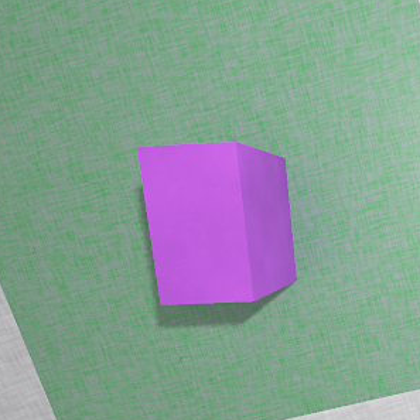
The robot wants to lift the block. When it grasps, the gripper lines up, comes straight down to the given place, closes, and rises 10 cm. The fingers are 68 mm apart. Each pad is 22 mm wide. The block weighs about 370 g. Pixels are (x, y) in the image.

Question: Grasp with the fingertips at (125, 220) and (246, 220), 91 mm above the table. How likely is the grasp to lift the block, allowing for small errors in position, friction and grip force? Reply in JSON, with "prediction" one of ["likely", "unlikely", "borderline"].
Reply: {"prediction": "unlikely"}
